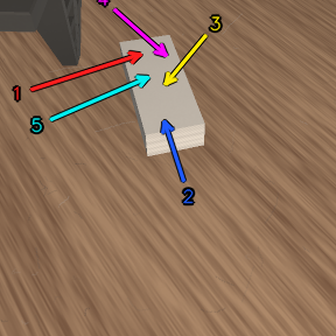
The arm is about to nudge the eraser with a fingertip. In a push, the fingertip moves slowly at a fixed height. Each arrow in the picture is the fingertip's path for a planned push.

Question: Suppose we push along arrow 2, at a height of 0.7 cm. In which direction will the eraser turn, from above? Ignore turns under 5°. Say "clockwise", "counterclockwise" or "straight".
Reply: straight
